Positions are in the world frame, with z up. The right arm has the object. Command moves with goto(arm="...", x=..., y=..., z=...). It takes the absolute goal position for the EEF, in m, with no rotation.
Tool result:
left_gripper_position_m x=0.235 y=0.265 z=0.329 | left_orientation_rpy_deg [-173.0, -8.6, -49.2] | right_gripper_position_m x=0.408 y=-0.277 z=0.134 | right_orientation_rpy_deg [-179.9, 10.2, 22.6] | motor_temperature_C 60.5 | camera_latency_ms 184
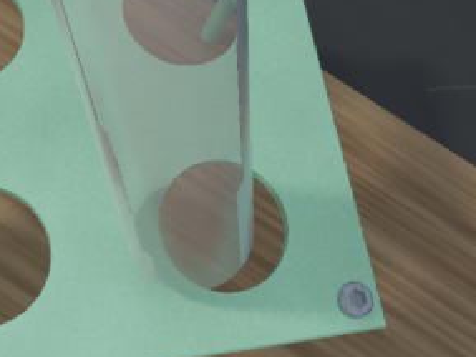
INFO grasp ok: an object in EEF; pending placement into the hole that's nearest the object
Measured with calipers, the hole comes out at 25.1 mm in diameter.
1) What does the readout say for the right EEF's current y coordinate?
-0.277 m
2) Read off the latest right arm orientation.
[-179.9, 10.2, 22.6]
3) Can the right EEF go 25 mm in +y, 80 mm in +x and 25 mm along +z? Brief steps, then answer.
Now at x=0.408 y=-0.277 z=0.134
Move by x=0.080 y=0.025 z=0.025
x: 0.408 + 0.080 = 0.488
y: -0.277 + 0.025 = -0.252
z: 0.134 + 0.025 = 0.159
Answer: goto(arm="right", x=0.488, y=-0.252, z=0.159)
